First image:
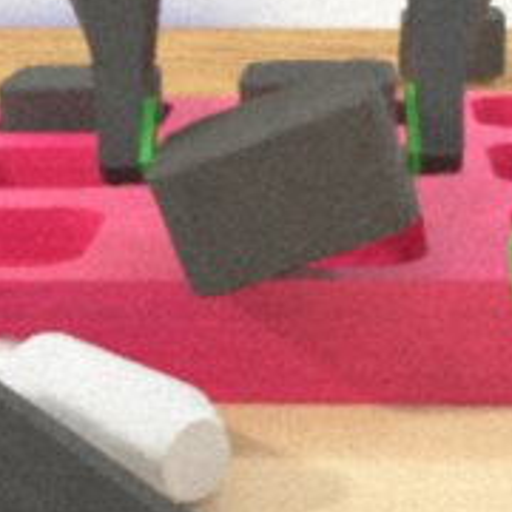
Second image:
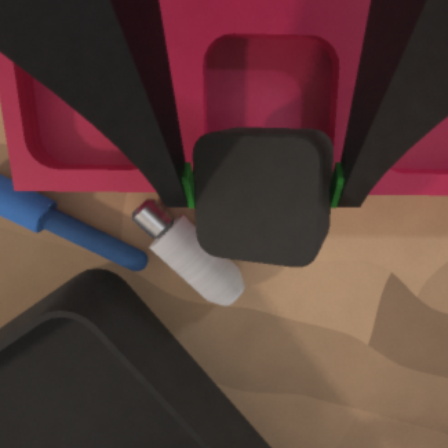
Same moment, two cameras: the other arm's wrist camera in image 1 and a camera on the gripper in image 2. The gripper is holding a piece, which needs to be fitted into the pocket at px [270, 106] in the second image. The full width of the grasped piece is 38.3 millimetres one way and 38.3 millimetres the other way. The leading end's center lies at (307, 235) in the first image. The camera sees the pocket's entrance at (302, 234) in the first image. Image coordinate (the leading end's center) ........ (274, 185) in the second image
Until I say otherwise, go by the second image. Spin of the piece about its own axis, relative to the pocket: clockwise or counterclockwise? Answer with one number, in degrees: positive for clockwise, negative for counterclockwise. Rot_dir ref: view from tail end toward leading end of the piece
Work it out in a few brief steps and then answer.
Across its leading end, its midline runs from (273, 237) to (275, 130)
Matched to the pocket, that would run from (272, 237) to (276, 130)
So it's rolled about 1° counterclockwise
Answer: -1
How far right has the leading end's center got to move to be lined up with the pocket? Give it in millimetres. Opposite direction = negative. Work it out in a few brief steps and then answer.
Leading end at (274, 185), pocket at (270, 106)
Gap along the axis ≈ 6.4 mm
Pushed straight in, it lands at (273, 182)
Its miss has a component of 3.5 px right
Scale that way ≈ 2.94 px/mm
Offset = 3.5 / 2.94 = 1.2 mm
Answer: -1.2
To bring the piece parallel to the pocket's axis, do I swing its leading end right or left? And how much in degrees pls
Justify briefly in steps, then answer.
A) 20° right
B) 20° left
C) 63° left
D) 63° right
Leading end at (274, 185)
20 mm back along its center line: (255, 200)
If it were straight, that would be at (278, 200)
The difference has a component of 23.3 px left
At about 3.47 px/mm, that's 23.3 / 3.47 = 6.7 mm
Its tail end leans asin(6.7 / 20) = 20° that way, so its leading end points right
Answer: B
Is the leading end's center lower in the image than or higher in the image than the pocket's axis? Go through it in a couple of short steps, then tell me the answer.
Leading end at (274, 185), pocket at (270, 106)
Gap along the axis ≈ 6.4 mm
Pushed straight in, it lands at (273, 182)
Its miss has a component of 75.6 px down in the image
Scale that way ≈ 2.95 px/mm
Offset = 75.6 / 2.95 = 25.6 mm
Answer: lower
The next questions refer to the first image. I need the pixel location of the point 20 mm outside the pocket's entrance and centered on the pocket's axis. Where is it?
(301, 124)
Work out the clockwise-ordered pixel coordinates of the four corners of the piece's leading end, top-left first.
(210, 243), (408, 173), (419, 226), (194, 305)
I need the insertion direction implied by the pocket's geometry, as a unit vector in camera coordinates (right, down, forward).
[0.03, 0.95, 0.31]
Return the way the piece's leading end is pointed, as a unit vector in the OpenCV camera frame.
[0.37, 0.89, 0.27]
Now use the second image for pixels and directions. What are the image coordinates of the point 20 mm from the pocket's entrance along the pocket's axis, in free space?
(274, 108)
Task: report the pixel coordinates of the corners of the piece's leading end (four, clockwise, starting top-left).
(222, 128), (332, 131), (326, 243), (224, 232)
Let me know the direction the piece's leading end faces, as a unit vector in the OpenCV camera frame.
[0.31, -0.27, 0.91]
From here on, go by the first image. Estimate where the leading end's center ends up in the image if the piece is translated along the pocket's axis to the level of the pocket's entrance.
(307, 273)
